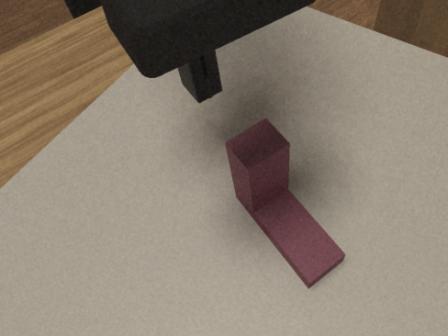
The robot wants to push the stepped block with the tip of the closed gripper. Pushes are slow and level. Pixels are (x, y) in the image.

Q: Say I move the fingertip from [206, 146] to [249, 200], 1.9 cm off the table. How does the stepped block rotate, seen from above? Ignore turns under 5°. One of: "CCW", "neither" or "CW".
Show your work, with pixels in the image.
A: In the image, it goes mostly down.
The center of mass is at [272, 194].
The push's line passes left of the center of mass.
Pushing down, left of the center of mass, turns it counterclockwise.
Answer: CCW
